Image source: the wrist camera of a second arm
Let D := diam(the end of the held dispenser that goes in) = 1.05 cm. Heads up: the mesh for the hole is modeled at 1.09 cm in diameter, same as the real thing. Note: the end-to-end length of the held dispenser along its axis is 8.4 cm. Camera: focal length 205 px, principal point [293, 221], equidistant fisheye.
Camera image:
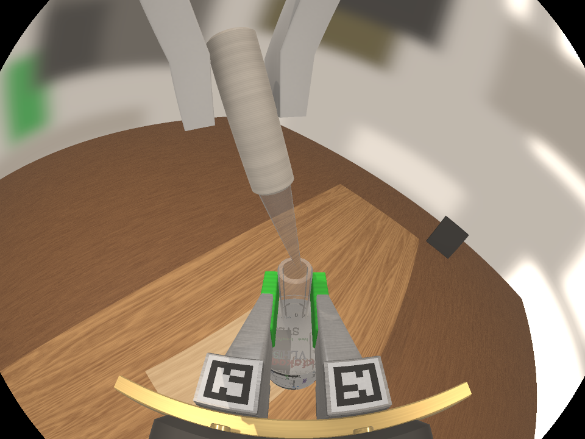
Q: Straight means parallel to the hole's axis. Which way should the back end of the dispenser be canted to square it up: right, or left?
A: It should be canted right.

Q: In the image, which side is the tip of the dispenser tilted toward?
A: Right

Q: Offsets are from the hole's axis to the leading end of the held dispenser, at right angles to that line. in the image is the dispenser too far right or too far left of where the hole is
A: too far right

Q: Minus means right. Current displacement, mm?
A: -1.7 mm

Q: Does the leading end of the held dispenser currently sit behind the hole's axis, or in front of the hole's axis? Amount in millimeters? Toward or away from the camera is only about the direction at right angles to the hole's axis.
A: 0.8 mm in front

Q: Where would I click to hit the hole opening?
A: [295, 269]

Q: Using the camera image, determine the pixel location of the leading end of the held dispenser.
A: [299, 268]

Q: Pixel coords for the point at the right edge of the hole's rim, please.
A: [308, 269]

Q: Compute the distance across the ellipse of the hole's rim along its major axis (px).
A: 26

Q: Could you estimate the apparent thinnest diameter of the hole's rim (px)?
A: 19

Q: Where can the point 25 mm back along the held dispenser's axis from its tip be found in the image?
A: [284, 220]

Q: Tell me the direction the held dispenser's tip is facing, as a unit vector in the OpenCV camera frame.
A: [0.22, 0.79, 0.58]

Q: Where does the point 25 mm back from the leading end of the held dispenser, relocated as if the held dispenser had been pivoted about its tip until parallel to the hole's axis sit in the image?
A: [300, 219]

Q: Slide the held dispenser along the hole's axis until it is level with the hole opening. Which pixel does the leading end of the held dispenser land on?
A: [299, 270]
